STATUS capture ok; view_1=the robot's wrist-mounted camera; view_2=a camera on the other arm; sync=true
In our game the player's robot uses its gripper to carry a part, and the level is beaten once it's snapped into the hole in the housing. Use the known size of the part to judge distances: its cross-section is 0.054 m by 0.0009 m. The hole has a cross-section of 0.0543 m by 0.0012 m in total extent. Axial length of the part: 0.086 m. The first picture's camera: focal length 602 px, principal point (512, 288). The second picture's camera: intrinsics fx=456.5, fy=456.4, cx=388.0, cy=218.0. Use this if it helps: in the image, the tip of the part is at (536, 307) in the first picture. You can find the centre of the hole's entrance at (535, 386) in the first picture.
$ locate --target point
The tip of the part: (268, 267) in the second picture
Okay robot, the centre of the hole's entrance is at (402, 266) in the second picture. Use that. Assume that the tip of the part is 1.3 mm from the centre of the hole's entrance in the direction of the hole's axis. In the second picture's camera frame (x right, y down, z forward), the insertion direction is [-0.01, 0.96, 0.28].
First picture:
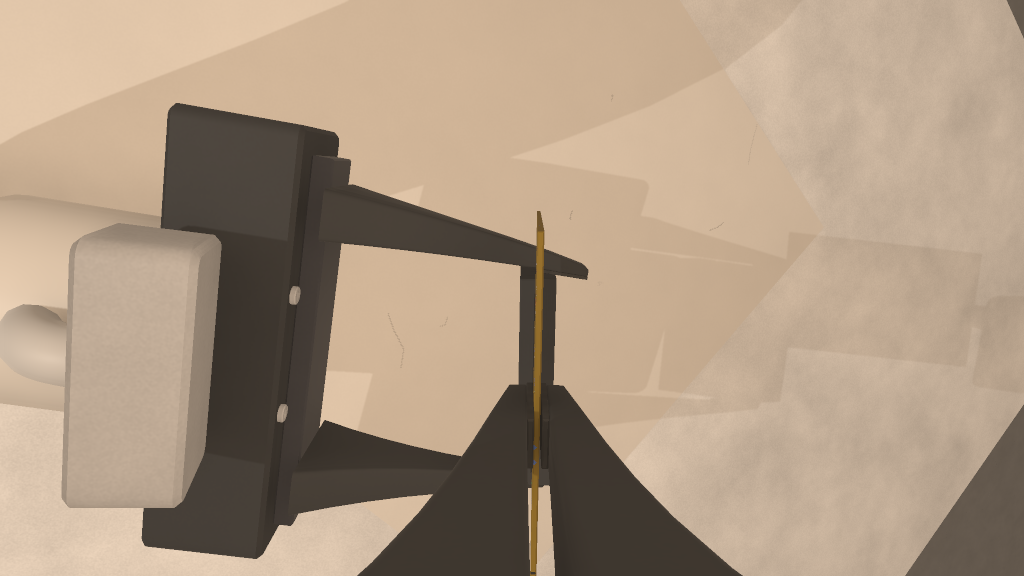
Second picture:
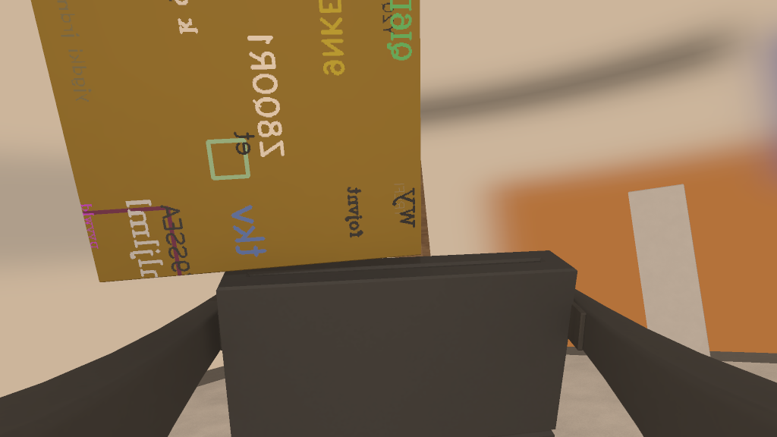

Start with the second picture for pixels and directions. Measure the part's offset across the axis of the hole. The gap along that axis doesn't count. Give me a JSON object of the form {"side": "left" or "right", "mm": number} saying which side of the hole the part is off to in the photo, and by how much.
{"side": "left", "mm": 24}

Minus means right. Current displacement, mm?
24 mm

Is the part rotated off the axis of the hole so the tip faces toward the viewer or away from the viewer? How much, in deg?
Away, 1.2 degrees

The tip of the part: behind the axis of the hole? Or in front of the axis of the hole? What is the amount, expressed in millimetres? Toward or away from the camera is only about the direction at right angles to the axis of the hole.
In front, 1 mm

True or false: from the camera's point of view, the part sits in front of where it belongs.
True

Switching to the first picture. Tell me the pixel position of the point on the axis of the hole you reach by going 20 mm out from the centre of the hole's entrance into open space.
(537, 414)

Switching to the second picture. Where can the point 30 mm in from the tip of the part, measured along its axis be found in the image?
(247, 87)

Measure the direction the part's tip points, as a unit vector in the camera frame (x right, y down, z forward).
[0.03, 0.95, 0.31]

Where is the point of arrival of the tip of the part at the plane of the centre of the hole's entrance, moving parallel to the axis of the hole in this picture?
(268, 274)

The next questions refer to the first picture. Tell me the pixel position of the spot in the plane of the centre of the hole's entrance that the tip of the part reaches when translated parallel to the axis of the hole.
(536, 306)
